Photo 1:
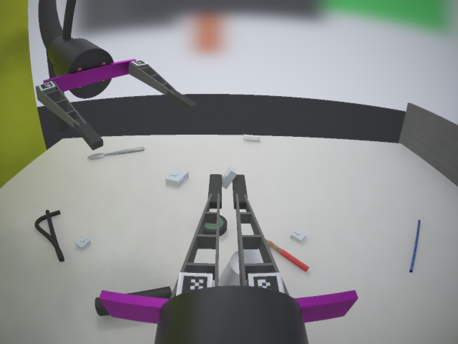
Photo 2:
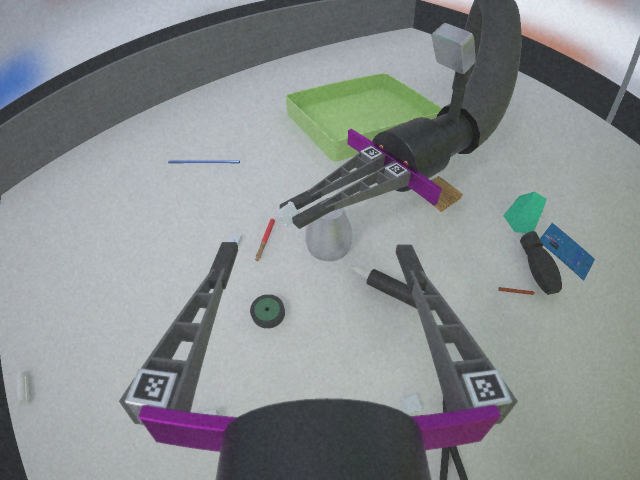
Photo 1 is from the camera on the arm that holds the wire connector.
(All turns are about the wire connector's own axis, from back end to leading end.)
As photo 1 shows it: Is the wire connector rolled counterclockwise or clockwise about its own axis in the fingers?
clockwise
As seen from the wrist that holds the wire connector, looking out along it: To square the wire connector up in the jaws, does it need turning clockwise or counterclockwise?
counterclockwise
